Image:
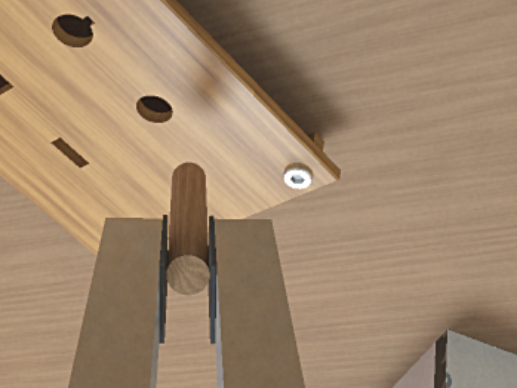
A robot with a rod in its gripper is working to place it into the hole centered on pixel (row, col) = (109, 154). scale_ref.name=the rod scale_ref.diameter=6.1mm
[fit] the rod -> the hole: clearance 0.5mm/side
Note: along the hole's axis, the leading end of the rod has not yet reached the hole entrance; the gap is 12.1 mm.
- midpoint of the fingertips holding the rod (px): [188, 251]
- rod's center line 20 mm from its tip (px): [188, 220]
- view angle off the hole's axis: 46°
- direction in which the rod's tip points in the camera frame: [0.00, -0.24, 0.97]
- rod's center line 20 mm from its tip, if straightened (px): [163, 266]
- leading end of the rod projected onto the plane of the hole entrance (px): [202, 131]
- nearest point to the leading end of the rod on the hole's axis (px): [138, 155]
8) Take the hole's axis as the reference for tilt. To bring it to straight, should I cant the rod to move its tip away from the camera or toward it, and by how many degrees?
Tip toward the camera, 30°
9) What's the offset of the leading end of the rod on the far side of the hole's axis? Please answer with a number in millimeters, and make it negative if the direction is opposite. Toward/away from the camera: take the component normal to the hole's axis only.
2
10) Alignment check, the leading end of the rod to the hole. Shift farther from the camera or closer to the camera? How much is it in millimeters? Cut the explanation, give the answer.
2 mm closer
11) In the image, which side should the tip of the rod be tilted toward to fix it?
Right
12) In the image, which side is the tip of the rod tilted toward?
Left
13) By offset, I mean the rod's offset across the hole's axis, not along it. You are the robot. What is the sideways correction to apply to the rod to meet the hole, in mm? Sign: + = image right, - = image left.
-10 mm
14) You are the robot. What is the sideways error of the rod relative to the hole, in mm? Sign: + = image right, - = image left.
+10 mm
